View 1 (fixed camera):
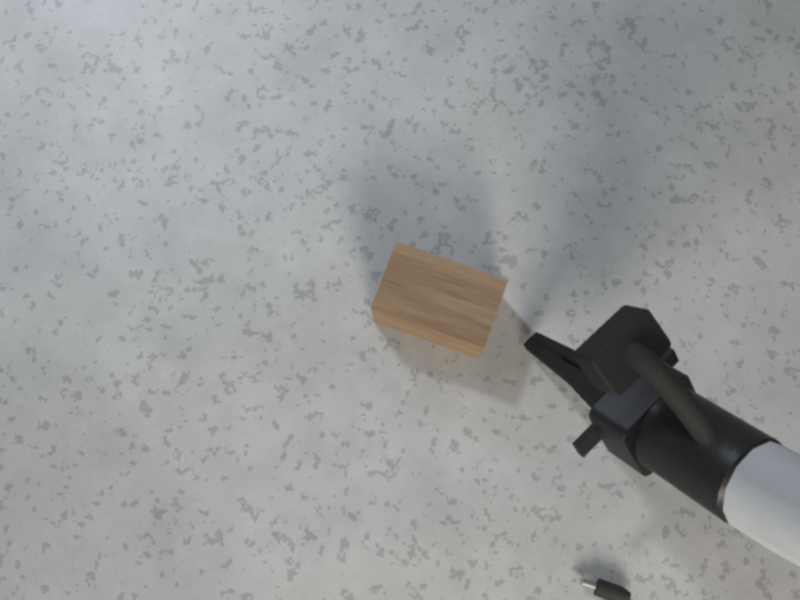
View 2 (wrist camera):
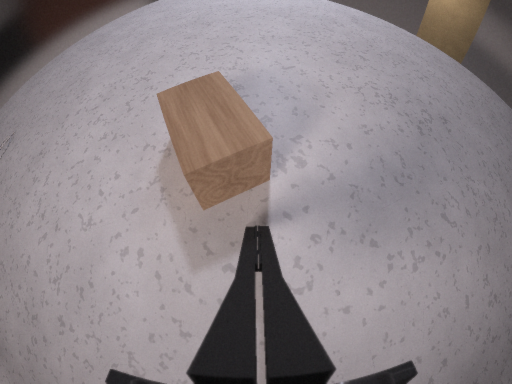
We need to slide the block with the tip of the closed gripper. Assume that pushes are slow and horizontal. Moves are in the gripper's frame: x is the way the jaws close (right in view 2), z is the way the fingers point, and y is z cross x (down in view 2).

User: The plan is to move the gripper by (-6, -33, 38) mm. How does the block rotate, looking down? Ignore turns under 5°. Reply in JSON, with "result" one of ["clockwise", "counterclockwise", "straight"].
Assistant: {"result": "counterclockwise"}

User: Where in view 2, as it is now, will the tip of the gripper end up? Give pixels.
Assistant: (246, 162)
